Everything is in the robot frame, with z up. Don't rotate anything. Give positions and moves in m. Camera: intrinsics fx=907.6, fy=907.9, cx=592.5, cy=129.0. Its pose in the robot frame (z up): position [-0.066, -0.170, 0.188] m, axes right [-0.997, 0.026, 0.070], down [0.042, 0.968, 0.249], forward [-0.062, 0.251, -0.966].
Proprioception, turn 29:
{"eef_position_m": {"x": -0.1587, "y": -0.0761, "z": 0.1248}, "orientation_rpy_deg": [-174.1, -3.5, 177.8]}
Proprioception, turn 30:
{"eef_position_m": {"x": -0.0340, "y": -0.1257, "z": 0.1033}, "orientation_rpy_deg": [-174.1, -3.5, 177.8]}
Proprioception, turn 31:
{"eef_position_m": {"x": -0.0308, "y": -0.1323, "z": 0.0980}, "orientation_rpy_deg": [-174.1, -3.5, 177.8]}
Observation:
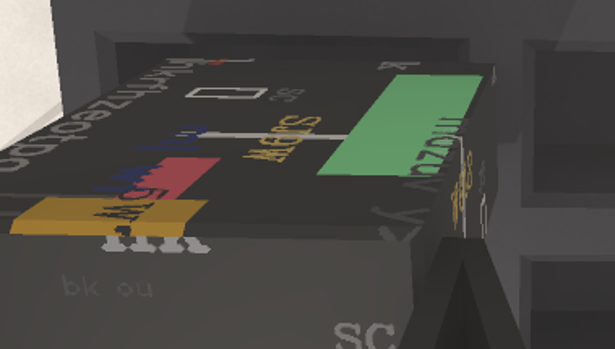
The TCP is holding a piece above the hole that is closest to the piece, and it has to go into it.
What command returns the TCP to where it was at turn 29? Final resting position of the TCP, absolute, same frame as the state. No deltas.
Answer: {"x": -0.1587, "y": -0.0761, "z": 0.1248}
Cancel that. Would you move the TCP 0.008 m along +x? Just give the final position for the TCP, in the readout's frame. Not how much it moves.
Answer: {"x": -0.0228, "y": -0.1323, "z": 0.0980}
